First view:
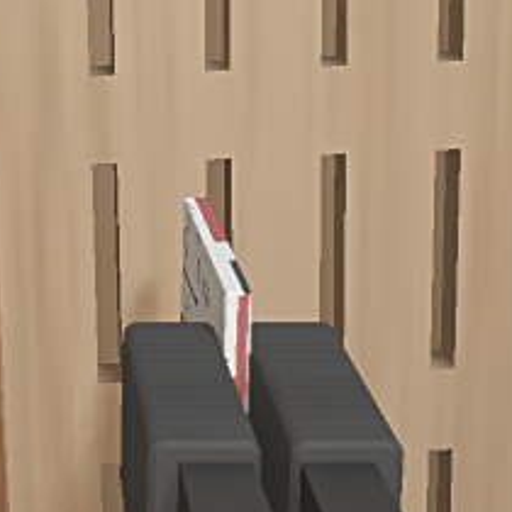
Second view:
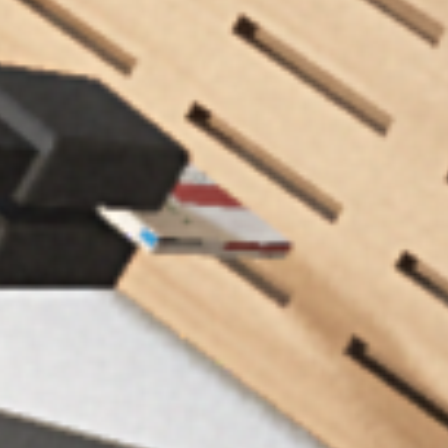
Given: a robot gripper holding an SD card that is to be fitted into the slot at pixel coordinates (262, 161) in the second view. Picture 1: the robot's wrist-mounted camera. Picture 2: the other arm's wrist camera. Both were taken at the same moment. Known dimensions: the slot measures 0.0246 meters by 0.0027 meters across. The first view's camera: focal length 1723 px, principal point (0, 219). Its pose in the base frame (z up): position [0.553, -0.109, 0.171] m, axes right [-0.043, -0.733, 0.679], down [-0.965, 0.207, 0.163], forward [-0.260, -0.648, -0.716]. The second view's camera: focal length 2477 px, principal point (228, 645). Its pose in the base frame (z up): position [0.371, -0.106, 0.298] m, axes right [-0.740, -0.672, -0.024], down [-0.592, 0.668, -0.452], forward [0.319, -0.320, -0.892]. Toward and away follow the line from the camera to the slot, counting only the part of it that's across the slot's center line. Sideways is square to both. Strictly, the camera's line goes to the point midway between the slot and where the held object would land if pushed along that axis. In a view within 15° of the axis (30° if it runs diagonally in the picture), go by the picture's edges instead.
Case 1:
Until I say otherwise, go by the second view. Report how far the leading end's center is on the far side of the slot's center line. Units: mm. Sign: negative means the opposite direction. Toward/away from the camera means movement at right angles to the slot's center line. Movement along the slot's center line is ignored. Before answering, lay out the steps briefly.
The second view: leading end at (217, 193), slot at (262, 161)
The first view: leading end at (191, 310), slot at (219, 270)
Let g be the gap along the axis, d the offset away from the second view's camera, and s the offset downward in the second view
s ≈ 4.3 mm
In the second view it looks 5.0 mm out along the axis: 0.46 g + 0.89 d - 0.01 s = 5.0
In the first view it looks 2.6 mm out along the axis: 0.31 g - 0.95 d + 0.09 s = 2.6
Solving: g = 9.5 mm, d = 0.8 mm
Answer: 0.8

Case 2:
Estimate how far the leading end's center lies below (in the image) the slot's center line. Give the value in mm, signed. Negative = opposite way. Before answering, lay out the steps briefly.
Leading end at (217, 193), slot at (262, 161)
Gap along the axis ≈ 9.5 mm
Pushed straight in, it lands at (254, 196)
Its miss has a component of 35.5 px toward the bottom of the picture
Scale that way ≈ 8.34 px/mm
Offset = 35.5 / 8.34 = 4.3 mm
Answer: 4.3

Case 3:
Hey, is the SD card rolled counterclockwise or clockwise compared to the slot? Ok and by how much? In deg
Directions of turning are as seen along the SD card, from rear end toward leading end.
2° clockwise

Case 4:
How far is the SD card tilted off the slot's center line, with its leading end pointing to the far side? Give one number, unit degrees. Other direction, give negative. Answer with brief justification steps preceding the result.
If it were straight, the SD card would be seen about 29° from end-on
It's seen about 28° from end-on
Its rear end leans 29 - 28 = 1° to the near side, so its leading end points to the far side
Answer: 1
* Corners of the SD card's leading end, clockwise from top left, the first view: (184, 196), (205, 196), (197, 420), (177, 420)
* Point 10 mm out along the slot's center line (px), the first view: (232, 299)
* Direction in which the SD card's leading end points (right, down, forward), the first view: [-0.01, -0.26, 0.97]
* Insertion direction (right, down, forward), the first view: [0.00, -0.26, 0.97]
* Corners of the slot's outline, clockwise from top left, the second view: (193, 99), (344, 206), (333, 225), (183, 118)
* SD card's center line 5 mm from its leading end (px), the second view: (196, 191)
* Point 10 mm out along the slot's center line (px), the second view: (223, 157)
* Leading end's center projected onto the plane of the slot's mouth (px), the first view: (181, 283)

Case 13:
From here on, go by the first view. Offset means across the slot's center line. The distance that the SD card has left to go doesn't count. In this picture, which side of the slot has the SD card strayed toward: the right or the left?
It has strayed toward the left.

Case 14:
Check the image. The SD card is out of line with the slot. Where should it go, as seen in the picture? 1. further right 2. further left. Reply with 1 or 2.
1
